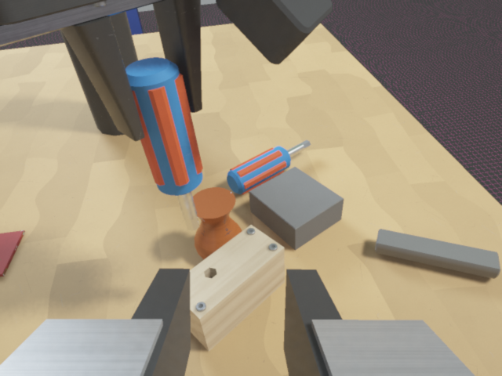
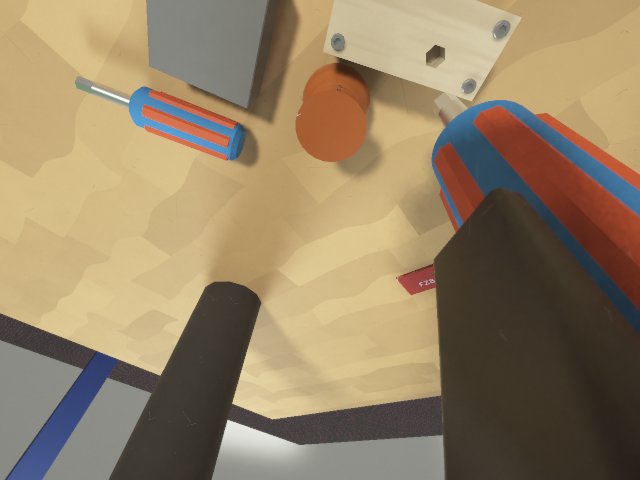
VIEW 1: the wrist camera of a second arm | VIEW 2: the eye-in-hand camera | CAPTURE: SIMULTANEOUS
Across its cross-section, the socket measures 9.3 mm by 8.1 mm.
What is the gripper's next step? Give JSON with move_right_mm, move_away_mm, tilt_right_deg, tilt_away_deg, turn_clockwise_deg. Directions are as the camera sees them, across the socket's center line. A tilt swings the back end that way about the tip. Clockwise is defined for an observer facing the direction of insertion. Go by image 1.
{"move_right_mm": 4.0, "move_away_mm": -7.5, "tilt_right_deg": 2, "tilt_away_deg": 1, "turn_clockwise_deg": 0}
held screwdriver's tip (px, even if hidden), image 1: [193, 226]
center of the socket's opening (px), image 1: [210, 272]
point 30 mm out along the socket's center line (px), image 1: [203, 242]
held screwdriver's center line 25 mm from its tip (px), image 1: [184, 196]
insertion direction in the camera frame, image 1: [0.07, 0.76, 0.64]
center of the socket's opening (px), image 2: [435, 56]
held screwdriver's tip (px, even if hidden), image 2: [443, 103]
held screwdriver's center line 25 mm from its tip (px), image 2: [465, 131]
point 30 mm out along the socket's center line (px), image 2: [451, 72]
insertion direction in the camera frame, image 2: [0.09, -0.68, 0.73]
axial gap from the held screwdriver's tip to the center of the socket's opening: 38.1 mm
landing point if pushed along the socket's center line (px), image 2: [425, 77]
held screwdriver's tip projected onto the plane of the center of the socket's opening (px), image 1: [202, 265]
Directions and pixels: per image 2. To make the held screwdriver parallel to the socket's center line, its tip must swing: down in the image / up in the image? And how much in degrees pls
0°
